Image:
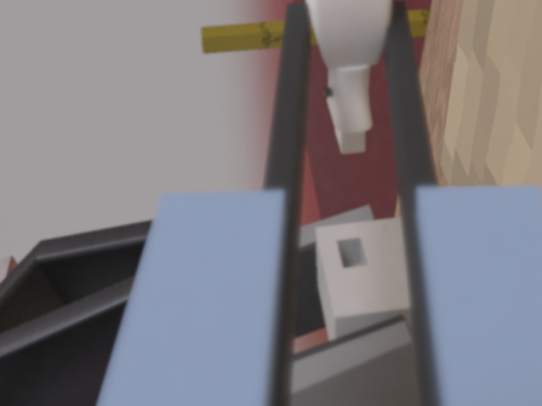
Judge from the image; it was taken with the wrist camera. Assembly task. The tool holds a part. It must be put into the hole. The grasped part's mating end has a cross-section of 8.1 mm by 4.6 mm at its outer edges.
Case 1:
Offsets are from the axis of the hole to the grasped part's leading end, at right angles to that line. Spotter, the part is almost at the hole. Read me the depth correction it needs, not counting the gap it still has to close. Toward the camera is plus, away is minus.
+3 mm
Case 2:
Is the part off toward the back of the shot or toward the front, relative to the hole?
Toward the back
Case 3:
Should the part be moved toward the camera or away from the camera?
toward the camera
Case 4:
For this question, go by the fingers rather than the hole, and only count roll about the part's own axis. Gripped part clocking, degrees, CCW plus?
+9°
